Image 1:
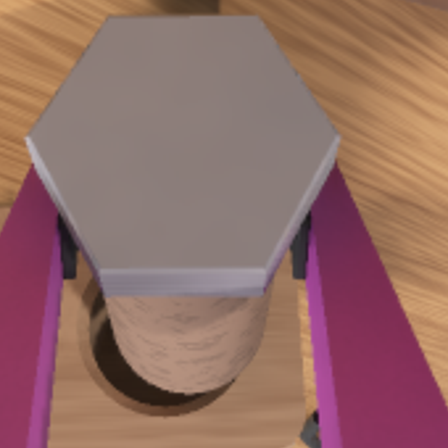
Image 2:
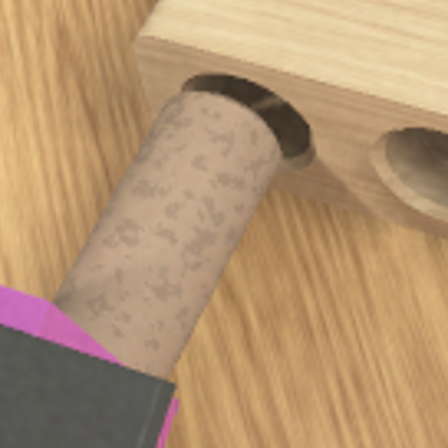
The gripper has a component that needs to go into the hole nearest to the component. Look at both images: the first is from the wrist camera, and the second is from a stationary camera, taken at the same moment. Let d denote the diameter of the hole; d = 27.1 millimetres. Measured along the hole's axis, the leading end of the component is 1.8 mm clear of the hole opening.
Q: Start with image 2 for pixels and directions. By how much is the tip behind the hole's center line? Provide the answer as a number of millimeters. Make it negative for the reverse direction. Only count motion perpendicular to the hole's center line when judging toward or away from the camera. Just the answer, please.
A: 2.6

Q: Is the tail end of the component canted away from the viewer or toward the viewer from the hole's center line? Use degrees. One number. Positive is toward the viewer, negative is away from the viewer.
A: 0

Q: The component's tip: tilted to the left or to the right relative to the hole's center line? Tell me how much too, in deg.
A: Left, 1 deg

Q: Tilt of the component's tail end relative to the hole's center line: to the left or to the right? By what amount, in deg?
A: Right, 1 deg
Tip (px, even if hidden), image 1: x=189, y=315
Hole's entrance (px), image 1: x=164, y=323
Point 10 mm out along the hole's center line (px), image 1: x=163, y=310
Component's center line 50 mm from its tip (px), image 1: x=185, y=229
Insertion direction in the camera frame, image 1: [0.00, 0.50, 0.87]
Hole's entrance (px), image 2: x=247, y=123
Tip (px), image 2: x=225, y=127
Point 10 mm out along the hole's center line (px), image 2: x=227, y=160
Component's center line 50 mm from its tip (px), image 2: x=119, y=322
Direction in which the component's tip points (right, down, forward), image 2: [0.38, -0.73, 0.56]
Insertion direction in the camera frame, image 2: [0.39, -0.73, 0.57]
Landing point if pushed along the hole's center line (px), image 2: x=229, y=120
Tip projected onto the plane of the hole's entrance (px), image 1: x=188, y=318
